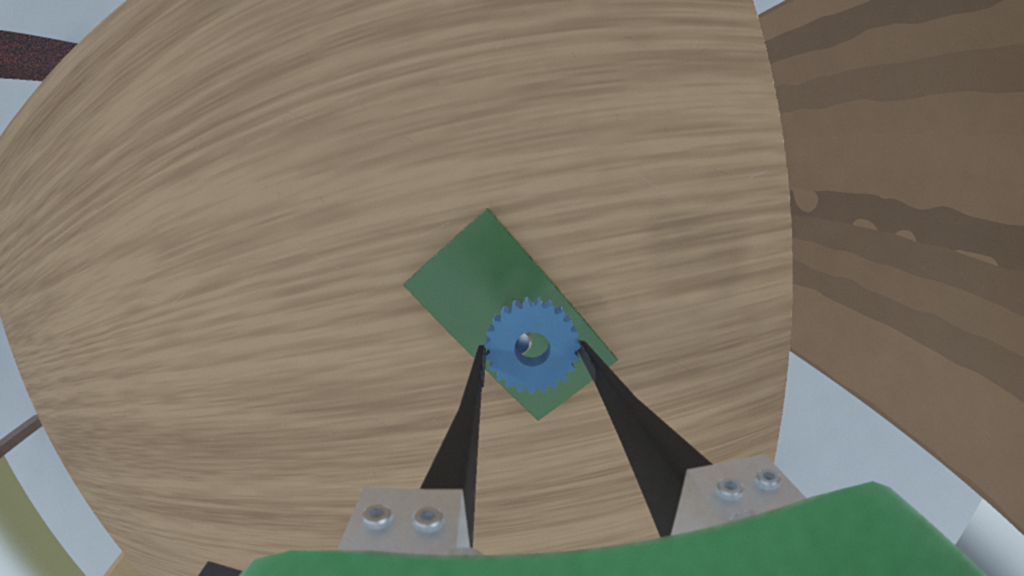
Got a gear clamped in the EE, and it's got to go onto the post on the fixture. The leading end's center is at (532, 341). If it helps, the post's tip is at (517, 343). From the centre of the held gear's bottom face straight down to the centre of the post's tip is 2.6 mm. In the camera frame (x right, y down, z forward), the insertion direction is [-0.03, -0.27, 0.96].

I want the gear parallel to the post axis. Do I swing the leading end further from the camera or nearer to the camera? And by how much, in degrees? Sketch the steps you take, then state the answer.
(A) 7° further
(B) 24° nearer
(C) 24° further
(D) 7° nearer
If it were straight, the gear would be seen about 23° from end-on
It's seen about 16° from end-on
Its tail end leans 23 - 16 = 7° nearer to the camera, so its leading end points further from the camera
=> D
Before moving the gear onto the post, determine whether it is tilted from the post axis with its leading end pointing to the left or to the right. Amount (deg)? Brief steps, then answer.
Leading end at (532, 341)
10 mm back along its center line: (532, 348)
If it were straight, that would be at (534, 350)
The difference has a component of 1.3 px to the left
At about 2.52 px/mm, that's 1.3 / 2.52 = 0.5 mm
Its tail end leans asin(0.5 / 10) = 3° that way, so its leading end points to the right
=> right, 3°
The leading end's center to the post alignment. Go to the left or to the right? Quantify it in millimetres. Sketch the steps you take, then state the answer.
Leading end at (532, 341), post at (517, 343)
Gap along the axis ≈ 2.6 mm
Pushed straight on, it lands at (531, 338)
Its miss has a component of 15.0 px to the right
Scale that way ≈ 2.34 px/mm
Offset = 15.0 / 2.34 = 6.4 mm
=> left, 6.4 mm
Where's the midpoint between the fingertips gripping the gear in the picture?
(532, 347)
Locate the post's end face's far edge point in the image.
(519, 354)
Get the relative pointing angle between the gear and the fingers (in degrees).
5°
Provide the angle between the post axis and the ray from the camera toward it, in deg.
23°
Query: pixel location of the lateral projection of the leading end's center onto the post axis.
(517, 345)
